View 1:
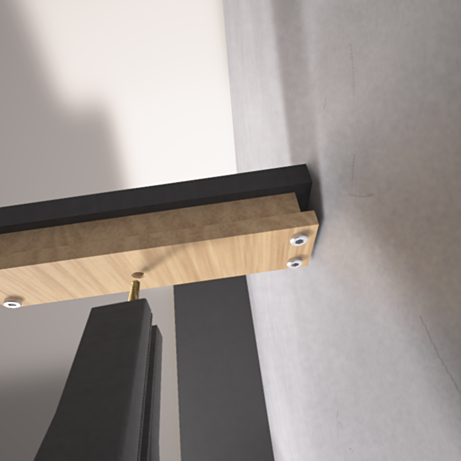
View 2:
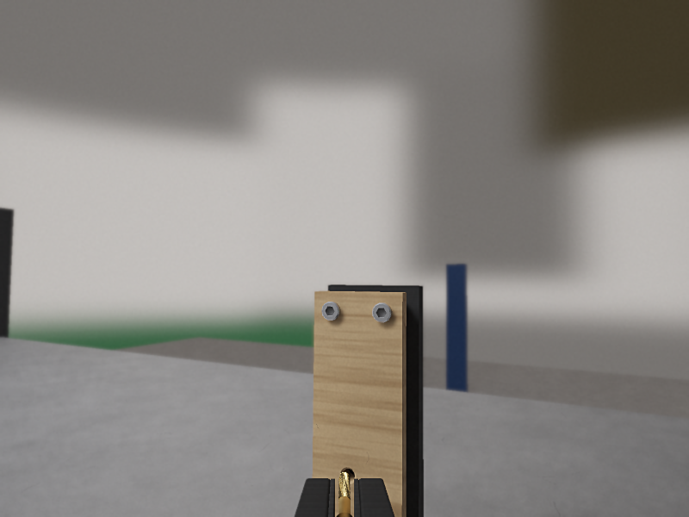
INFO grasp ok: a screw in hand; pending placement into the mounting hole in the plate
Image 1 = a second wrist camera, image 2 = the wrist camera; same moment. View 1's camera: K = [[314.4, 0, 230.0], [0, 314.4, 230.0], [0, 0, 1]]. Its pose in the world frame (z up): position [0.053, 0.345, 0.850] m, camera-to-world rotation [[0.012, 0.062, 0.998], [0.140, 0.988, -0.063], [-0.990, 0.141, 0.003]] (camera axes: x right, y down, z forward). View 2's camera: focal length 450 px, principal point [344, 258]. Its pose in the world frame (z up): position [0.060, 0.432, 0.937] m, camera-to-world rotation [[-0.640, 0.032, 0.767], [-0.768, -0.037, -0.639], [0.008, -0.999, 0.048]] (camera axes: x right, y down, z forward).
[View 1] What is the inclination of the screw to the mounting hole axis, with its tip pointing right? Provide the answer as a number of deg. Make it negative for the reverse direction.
4
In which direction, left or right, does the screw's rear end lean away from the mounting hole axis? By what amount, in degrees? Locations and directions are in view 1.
Left, 4°
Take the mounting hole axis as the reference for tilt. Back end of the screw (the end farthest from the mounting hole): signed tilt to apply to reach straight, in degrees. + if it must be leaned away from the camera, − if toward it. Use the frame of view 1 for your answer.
19°
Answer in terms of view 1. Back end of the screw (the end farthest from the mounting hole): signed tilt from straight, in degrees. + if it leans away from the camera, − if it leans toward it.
-19°
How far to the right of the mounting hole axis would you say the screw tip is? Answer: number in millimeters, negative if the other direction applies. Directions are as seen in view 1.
-1
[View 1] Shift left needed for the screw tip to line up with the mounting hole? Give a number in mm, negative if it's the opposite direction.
-1
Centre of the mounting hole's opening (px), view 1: [138, 275]
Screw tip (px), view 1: [136, 283]
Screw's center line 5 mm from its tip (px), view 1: [134, 294]
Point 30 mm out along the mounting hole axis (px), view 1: [133, 372]
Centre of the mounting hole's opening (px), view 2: [348, 475]
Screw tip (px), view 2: [344, 477]
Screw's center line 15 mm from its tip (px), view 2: [344, 507]
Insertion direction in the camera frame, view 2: [0.33, 0.05, 0.94]
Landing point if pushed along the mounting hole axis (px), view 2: [347, 473]
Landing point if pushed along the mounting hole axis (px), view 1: [136, 275]
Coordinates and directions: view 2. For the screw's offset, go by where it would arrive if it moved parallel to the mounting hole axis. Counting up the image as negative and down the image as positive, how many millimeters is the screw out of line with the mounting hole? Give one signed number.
-1 mm
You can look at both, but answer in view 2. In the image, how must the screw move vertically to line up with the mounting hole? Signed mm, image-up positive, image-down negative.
-1 mm
